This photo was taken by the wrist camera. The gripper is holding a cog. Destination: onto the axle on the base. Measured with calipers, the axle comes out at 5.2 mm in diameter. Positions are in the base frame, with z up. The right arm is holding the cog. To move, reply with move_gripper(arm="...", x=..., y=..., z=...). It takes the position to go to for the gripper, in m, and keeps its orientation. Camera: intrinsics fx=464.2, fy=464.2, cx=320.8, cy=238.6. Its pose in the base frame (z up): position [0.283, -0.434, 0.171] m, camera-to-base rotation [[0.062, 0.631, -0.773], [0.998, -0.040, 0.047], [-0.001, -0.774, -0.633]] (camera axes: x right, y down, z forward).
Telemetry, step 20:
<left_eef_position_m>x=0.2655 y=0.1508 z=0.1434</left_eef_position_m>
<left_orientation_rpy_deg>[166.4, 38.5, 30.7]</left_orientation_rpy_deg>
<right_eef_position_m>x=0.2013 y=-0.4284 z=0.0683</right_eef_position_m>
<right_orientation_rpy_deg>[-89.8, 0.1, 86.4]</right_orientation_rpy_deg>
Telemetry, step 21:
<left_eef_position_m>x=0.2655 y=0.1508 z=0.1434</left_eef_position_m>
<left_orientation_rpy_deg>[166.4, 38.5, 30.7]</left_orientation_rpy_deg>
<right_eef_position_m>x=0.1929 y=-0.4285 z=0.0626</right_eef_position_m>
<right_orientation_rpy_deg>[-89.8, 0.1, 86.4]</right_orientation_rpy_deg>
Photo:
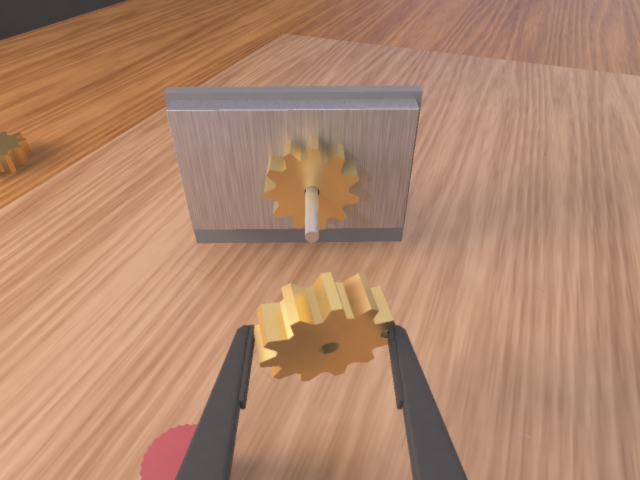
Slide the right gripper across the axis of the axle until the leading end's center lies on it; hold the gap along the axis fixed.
move_gripper(arm="right", x=0.1928, y=-0.4308, z=0.0613)
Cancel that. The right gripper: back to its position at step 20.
move_gripper(arm="right", x=0.2013, y=-0.4284, z=0.0683)
